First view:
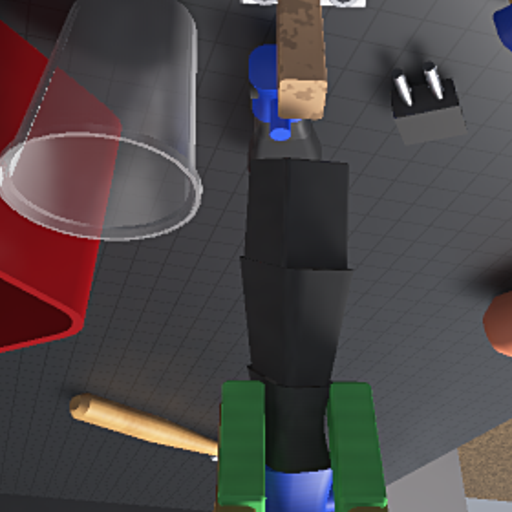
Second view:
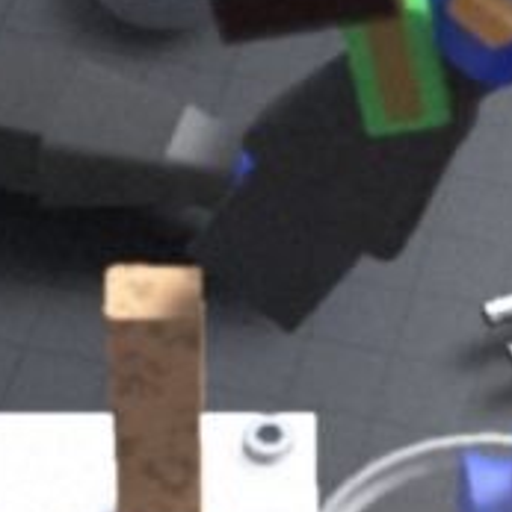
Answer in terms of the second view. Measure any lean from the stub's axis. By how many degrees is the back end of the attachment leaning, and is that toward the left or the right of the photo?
29.1°, toward the right.

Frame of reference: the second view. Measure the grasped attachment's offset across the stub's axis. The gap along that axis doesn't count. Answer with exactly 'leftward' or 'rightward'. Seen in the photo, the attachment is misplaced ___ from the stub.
rightward

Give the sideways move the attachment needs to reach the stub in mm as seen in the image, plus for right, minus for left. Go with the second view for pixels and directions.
-11.3 mm

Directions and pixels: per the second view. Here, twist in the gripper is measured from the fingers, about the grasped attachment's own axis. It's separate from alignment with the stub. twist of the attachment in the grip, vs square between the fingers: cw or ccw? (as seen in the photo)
cw

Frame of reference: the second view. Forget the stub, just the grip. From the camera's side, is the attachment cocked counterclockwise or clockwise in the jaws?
clockwise

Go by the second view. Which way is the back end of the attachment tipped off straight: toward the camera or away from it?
The back end is tipped toward the camera.

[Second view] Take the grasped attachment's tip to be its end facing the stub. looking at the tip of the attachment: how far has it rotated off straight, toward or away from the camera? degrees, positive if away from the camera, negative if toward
+2.9°

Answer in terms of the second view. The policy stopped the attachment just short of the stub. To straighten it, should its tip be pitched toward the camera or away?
Its tip should be pitched toward the camera.

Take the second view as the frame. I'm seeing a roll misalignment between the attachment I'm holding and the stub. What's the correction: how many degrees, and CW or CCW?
25.2° CCW
